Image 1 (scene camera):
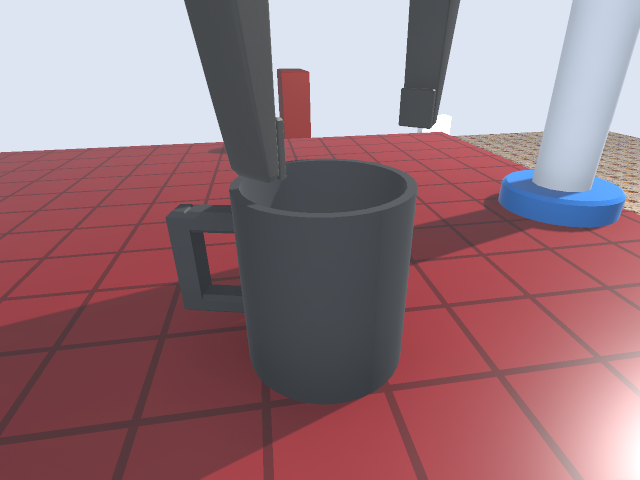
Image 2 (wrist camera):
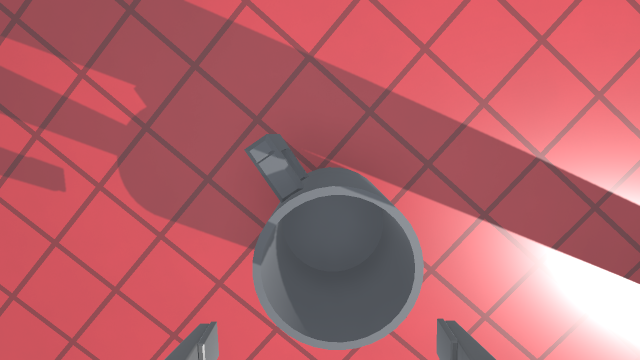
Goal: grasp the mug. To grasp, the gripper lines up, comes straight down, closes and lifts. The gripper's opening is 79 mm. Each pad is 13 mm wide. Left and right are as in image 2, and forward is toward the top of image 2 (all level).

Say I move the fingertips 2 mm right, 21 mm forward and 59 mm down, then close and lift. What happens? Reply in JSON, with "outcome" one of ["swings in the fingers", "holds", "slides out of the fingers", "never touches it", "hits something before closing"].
{"outcome": "holds"}

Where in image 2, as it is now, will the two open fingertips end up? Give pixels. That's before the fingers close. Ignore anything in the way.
(253, 234) and (404, 232)

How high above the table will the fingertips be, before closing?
36 mm

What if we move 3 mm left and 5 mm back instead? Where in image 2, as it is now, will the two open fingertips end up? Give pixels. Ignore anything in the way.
(210, 351) and (427, 348)
